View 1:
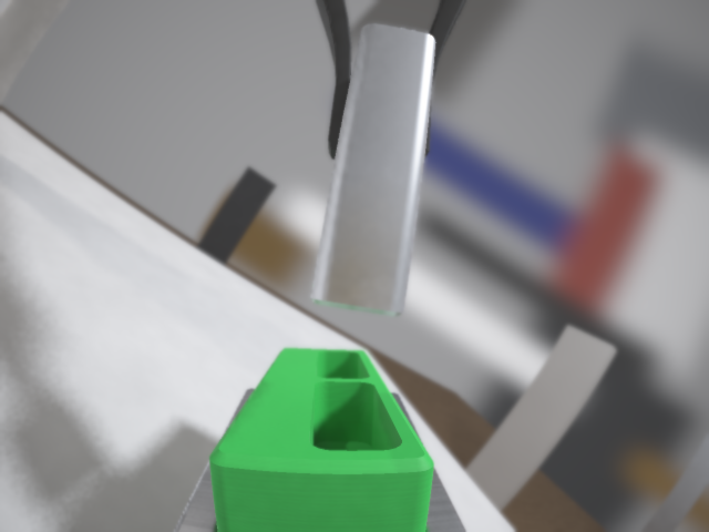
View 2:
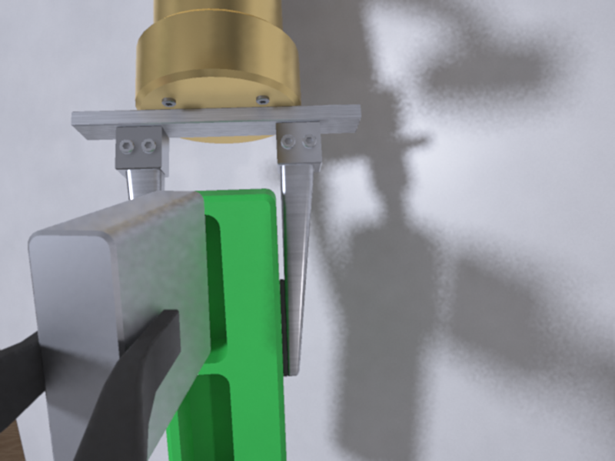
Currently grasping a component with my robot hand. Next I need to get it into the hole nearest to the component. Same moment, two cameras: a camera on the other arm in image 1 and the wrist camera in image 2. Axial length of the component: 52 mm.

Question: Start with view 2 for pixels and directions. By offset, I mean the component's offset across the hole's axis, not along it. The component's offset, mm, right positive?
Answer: 0.9 mm
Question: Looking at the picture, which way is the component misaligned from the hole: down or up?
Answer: Up
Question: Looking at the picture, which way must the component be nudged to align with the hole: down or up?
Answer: Down
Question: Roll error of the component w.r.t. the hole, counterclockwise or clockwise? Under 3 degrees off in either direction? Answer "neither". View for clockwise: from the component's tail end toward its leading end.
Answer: neither
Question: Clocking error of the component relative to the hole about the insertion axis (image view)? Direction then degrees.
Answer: CW 2 deg
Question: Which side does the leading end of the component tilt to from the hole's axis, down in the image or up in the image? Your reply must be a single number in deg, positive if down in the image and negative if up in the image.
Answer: -2
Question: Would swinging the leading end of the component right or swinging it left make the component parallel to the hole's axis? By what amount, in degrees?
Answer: 7 degrees left
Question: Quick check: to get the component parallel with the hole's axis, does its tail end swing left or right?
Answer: right
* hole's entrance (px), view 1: (349, 407)
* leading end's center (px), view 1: (350, 307)
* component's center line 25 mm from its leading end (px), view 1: (369, 191)
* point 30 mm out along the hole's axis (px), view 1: (353, 286)
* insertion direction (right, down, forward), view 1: [-0.04, 1.00, -0.05]
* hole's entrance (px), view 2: (195, 291)
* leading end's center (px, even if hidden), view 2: (181, 276)
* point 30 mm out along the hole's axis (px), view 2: (177, 325)
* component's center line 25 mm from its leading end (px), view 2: (145, 310)
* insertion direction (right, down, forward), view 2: [-0.06, -0.17, 0.98]
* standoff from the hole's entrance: 25.9 mm
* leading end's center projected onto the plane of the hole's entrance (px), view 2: (197, 255)
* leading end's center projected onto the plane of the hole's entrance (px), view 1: (346, 425)
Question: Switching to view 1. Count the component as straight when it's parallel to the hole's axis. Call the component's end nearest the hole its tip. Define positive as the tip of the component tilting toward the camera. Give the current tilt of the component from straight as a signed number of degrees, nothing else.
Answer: 2
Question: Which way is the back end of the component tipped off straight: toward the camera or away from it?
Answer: The back end is tipped away from the camera.
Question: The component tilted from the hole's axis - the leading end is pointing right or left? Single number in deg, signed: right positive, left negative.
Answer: -7
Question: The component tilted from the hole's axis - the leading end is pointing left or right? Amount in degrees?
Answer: 7 degrees left
